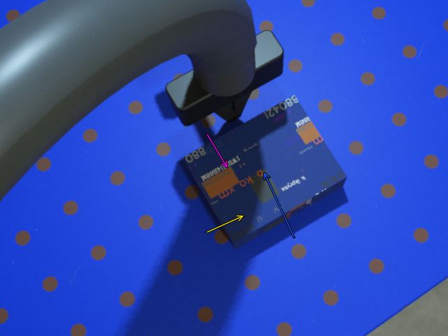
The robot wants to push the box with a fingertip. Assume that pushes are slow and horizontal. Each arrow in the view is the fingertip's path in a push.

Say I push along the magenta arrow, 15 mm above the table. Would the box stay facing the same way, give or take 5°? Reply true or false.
false
